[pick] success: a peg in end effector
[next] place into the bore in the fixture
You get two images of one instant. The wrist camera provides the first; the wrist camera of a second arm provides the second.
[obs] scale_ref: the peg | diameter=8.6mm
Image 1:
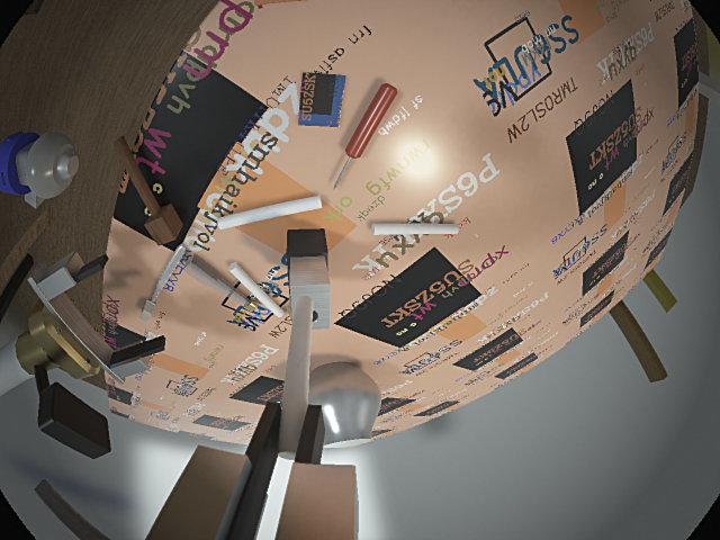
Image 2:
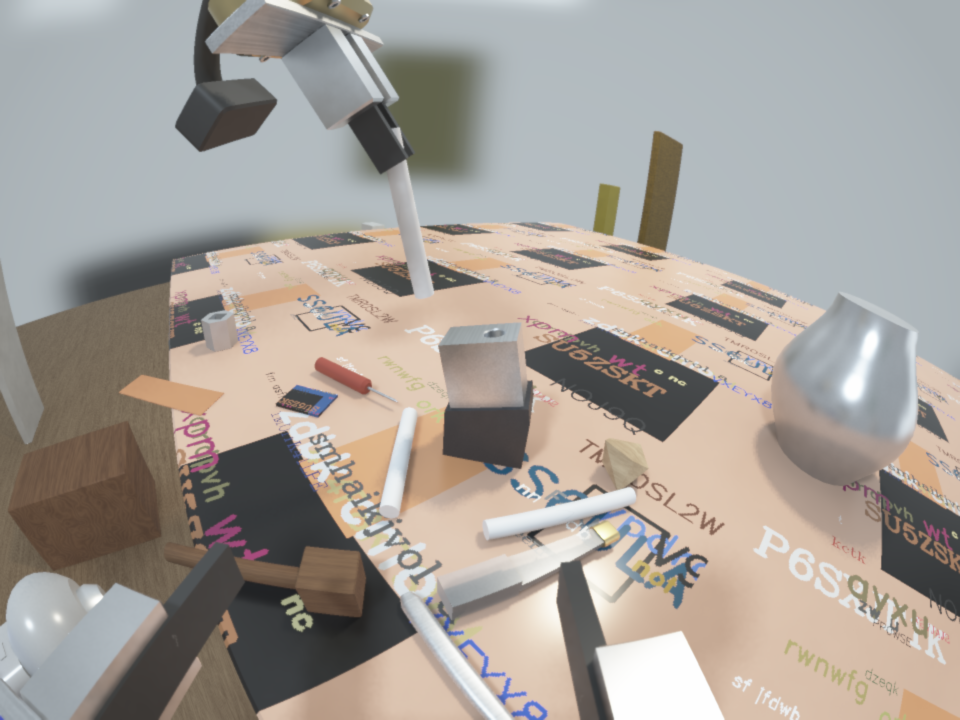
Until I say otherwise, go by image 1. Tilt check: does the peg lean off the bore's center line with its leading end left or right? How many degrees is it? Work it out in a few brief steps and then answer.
Leading end at [304, 302]
50 mm back along its center line: [295, 393]
If it were straight, that would be at [313, 392]
The difference has a component of 17.7 px left
At about 2.92 px/mm, that's 17.7 / 2.92 = 6.1 mm
Its back end leans asin(6.1 / 50) = 7° that way, so its leading end points right
Final answer: Right, 7 deg
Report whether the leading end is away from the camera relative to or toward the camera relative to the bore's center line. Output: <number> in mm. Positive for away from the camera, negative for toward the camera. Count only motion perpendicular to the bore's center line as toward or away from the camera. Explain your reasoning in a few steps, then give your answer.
Image 1: leading end at [304, 302], bore at [310, 316]
Image 2: leading end at [424, 294], bore at [494, 332]
Let g be the gap along the axis, d the offset away from image 1's camera, and s the offset to the right in image 1
s ≈ -2.3 mm
In image 1 it looks -6.9 mm out along the axis: 0.66 g + 0.75 d + 0.01 s = -6.9
In image 2 it looks 21.0 mm out along the axis: 0.93 g - 0.06 d + 0.35 s = 21.0
Solving: g = 21.6 mm, d = -28.2 mm
Final answer: -28.2
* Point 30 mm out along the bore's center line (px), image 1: [314, 354]
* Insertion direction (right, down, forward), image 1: [-0.22, -0.52, 0.83]
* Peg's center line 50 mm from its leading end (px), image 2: [400, 183]
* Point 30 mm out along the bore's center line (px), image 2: [485, 268]
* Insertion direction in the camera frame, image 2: [0.14, 0.90, 0.41]
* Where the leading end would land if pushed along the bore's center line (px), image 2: [433, 339]
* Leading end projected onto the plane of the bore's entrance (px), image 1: [302, 278]
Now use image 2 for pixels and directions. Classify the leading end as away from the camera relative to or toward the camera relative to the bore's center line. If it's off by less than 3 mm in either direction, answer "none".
Away
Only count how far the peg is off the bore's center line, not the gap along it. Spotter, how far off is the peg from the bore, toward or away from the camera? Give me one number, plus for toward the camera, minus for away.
-4.7 mm
